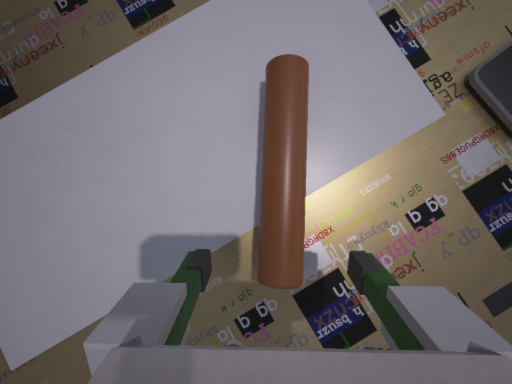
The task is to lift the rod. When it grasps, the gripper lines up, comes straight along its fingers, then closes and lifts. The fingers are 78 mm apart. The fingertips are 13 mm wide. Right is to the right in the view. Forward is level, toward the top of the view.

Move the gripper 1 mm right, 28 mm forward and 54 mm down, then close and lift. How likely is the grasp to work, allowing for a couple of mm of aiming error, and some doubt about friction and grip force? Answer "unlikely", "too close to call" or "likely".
likely

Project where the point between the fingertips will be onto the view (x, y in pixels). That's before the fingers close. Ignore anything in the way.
[274, 211]

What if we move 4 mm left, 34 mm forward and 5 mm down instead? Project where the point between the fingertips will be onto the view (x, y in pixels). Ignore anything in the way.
[270, 203]

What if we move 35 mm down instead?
[275, 250]

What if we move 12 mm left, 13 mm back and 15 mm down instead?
[258, 276]

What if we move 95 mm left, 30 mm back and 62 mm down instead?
[162, 279]

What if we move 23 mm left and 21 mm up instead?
[235, 271]

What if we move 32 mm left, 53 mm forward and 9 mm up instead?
[221, 168]

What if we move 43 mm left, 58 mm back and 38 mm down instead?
[216, 330]
